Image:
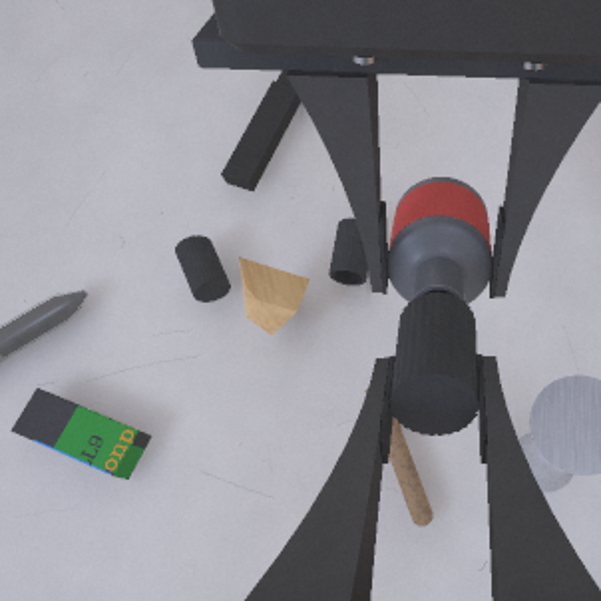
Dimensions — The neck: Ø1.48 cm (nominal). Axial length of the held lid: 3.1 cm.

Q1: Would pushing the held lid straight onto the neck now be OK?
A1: Yes. It's lined up and straight, so push it straight on.
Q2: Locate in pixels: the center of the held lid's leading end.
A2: (437, 323)
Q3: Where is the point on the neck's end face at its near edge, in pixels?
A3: (438, 285)
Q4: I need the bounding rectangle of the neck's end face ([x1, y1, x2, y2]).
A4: [411, 285, 464, 328]
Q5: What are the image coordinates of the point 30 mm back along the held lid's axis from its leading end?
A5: (434, 403)
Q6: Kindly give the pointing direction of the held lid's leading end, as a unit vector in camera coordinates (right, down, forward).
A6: [0.04, -0.68, 0.73]
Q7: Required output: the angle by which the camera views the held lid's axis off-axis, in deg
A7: 37.9°
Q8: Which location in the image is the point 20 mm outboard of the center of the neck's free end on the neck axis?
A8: (436, 354)
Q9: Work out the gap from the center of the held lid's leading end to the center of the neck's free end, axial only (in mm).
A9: 7 mm
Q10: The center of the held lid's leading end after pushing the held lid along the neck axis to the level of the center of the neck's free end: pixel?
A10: (438, 307)
